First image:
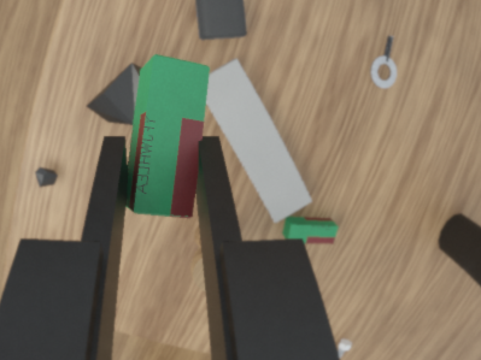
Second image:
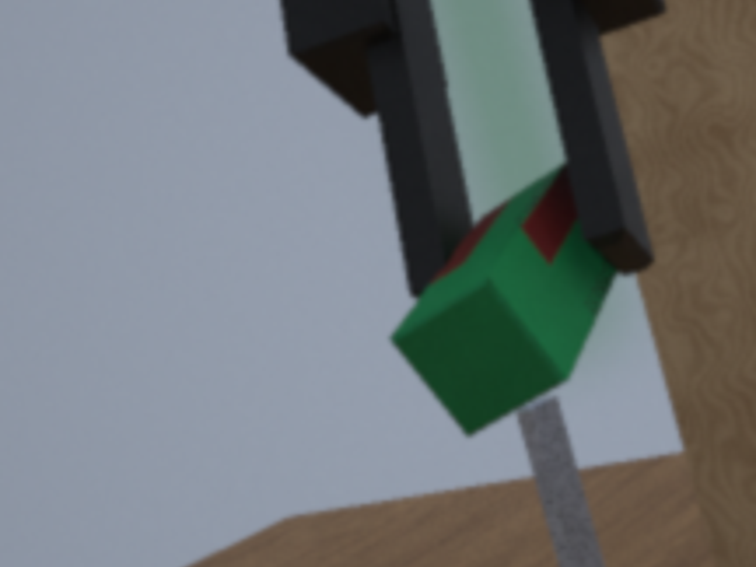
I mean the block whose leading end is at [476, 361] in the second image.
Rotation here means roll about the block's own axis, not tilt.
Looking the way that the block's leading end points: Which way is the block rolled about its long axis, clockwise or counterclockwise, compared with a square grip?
clockwise
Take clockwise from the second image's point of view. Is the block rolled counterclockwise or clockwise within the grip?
counterclockwise
